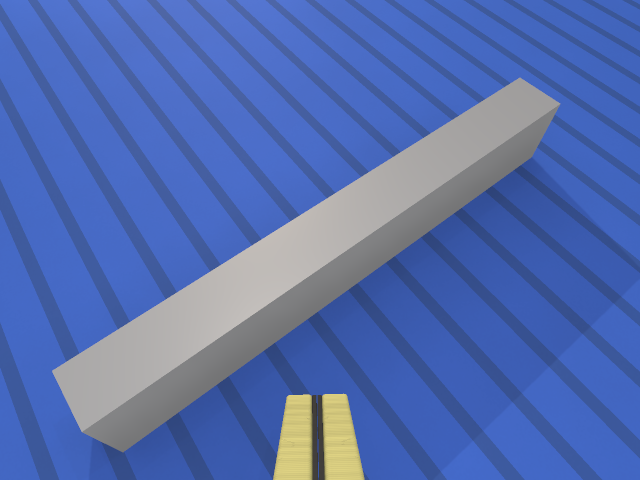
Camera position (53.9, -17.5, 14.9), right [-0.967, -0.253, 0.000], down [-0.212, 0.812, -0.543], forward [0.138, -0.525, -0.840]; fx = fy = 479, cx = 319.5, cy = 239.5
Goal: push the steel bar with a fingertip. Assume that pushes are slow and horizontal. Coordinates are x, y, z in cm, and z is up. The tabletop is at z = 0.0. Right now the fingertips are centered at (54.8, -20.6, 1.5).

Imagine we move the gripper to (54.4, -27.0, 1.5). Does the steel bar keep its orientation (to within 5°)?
Yes.

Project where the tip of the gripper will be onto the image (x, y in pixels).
(376, 225)

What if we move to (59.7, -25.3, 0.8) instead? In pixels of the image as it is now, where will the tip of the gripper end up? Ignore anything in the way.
(217, 243)

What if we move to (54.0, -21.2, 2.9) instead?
(354, 379)
